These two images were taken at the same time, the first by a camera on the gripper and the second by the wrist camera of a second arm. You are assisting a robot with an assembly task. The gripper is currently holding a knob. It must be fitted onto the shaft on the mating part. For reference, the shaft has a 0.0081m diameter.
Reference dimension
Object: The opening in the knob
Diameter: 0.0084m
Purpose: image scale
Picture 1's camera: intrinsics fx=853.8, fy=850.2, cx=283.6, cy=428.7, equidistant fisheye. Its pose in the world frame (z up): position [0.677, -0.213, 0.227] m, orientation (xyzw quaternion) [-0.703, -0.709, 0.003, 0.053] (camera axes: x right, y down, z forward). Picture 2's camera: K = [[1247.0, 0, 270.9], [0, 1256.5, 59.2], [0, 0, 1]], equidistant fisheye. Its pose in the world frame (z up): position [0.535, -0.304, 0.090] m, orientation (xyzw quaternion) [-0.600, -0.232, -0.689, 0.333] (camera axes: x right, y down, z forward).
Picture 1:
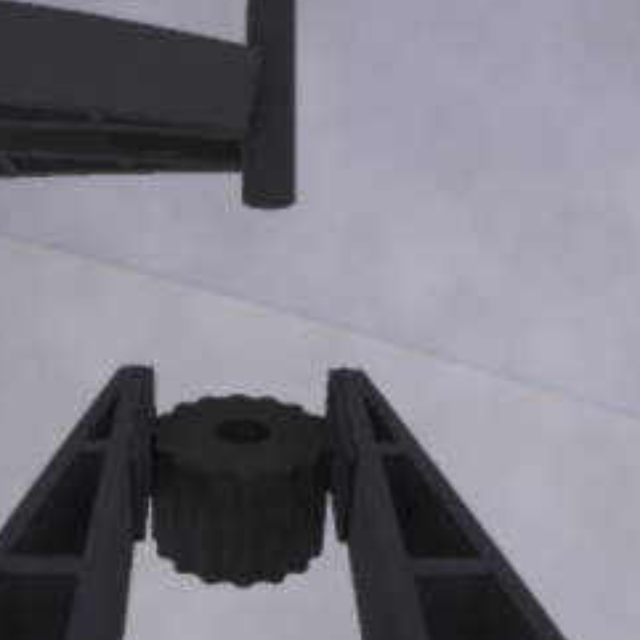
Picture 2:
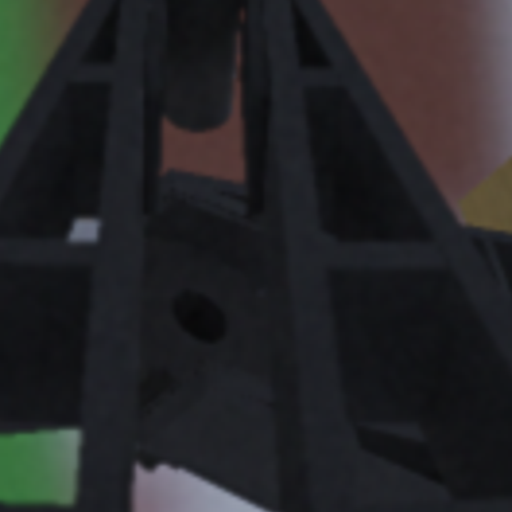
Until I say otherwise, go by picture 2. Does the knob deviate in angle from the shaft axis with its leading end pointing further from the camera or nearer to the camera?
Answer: further

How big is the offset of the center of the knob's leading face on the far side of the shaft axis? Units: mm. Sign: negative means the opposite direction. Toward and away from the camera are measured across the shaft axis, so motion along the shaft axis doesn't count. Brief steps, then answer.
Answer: Picture 2: leading end at (199, 316), shaft at (196, 106)
Picture 1: leading end at (242, 431), shaft at (268, 201)
Let g be the gap along the axis, d the offset away from picture 2's camera, and s the offset to the right in picture 2
s ≈ 1.9 mm
In picture 2 it looks 27.1 mm out along the axis: 0.72 g - 0.7 d + 0.01 s = 27.1
In picture 1 it looks -3.5 mm across the axis (right is positive): 0.99 d - 0.14 s = -3.5
Solving: g = 34.4 mm, d = -3.3 mm
Final answer: -3.3

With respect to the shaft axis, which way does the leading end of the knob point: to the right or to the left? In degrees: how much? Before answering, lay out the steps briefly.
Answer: Leading end at (199, 316)
10 mm back along its center line: (161, 358)
If it were straight, that would be at (196, 359)
The difference has a component of 35.4 px to the left
At about 7.38 px/mm, that's 35.4 / 7.38 = 4.8 mm
Its back end leans asin(4.8 / 10) = 29° that way, so its leading end points to the right
Final answer: right, 29 degrees
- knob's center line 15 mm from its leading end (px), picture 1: (239, 520)
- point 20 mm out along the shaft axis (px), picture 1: (267, 331)
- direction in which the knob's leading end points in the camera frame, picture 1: [0.05, -0.89, -0.44]
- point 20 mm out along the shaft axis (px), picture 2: (190, 223)
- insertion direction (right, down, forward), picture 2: [0.08, -0.74, -0.67]
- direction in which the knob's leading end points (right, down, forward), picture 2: [0.55, -0.68, -0.48]
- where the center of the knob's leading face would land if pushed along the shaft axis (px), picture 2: (212, 128)
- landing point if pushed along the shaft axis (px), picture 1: (245, 198)
